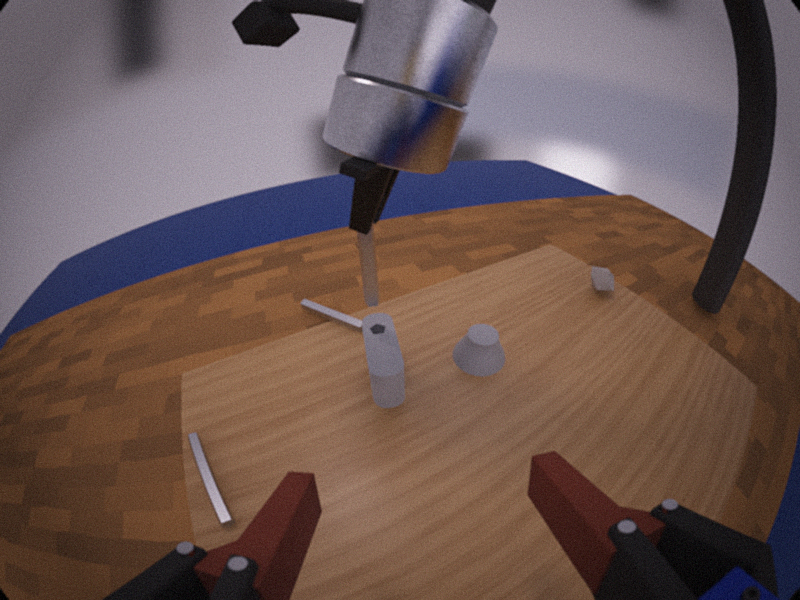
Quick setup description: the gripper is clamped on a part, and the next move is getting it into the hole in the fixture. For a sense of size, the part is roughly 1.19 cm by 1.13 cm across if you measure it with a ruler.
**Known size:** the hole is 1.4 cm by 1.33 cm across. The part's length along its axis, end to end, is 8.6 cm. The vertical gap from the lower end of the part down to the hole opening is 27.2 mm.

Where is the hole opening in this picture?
(377, 329)
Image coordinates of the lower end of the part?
(372, 302)
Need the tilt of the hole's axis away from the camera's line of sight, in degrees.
48.6
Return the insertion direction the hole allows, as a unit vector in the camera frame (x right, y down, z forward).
[0.03, 0.81, 0.59]
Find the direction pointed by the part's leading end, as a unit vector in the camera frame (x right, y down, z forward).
[0.03, 0.81, 0.59]
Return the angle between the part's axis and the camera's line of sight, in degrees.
53.7
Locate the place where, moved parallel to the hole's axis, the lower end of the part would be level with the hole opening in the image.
(375, 328)
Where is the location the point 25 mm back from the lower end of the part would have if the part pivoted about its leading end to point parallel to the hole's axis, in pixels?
(369, 275)
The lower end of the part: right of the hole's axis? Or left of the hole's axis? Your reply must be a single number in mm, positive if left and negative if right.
2
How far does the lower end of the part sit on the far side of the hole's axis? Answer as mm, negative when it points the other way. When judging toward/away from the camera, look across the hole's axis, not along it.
1
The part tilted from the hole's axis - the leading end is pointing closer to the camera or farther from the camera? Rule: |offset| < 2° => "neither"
neither
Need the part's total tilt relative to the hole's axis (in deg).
0.1
